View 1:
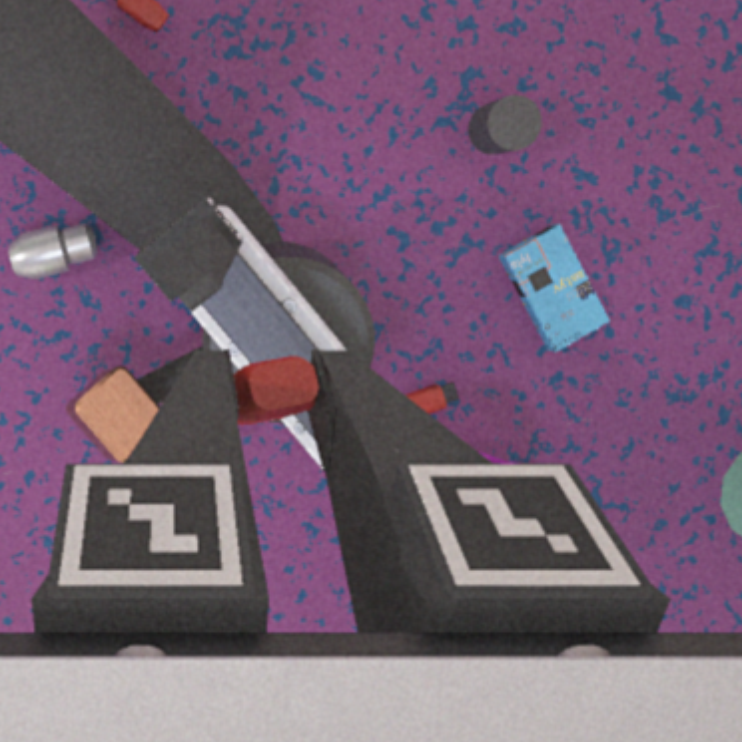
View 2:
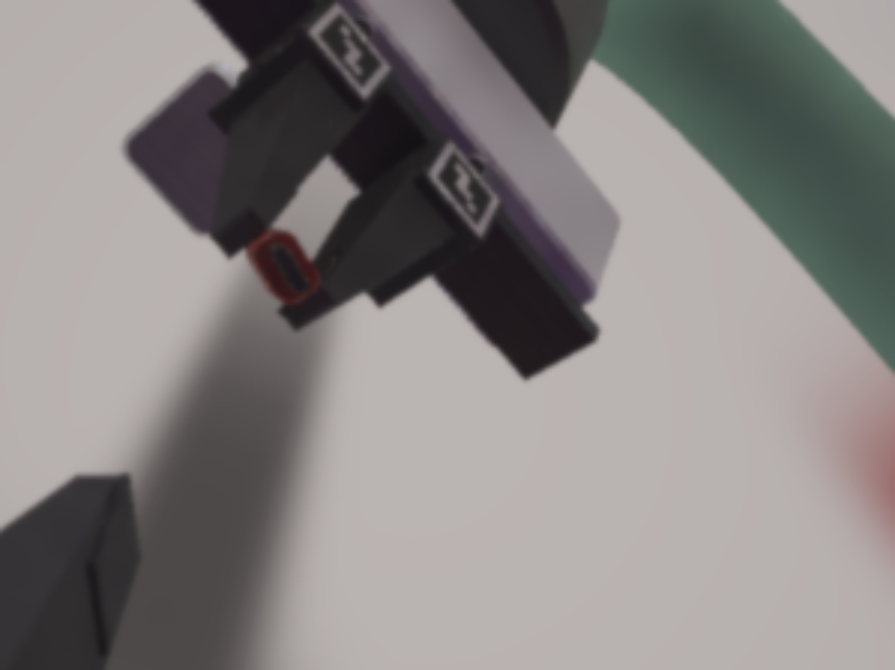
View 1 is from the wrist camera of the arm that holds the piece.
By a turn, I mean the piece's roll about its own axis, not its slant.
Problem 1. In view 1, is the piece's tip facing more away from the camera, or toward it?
Away
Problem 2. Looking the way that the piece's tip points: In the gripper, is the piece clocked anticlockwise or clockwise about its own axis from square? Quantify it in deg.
Anticlockwise, 10°
